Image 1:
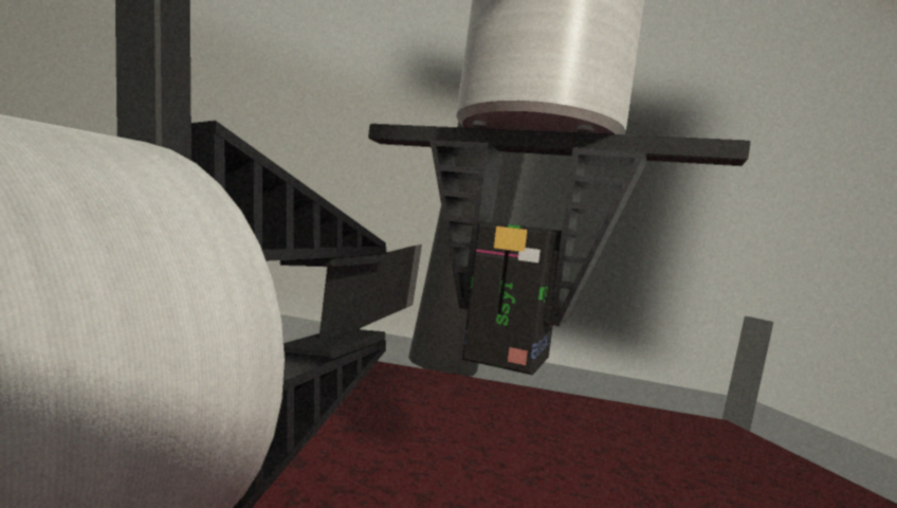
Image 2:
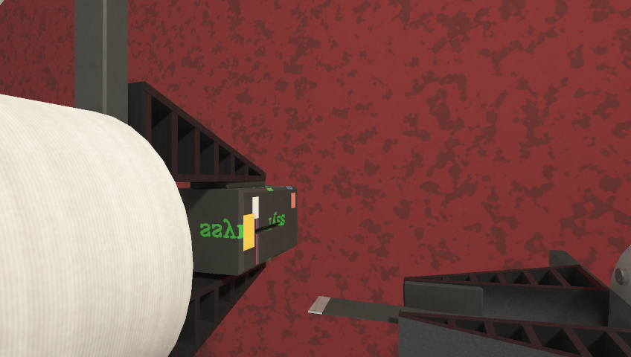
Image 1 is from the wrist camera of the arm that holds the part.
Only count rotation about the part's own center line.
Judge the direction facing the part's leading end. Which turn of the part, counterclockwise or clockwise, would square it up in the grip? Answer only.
Clockwise
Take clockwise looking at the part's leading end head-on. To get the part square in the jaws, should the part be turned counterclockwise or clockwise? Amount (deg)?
Clockwise, 13°
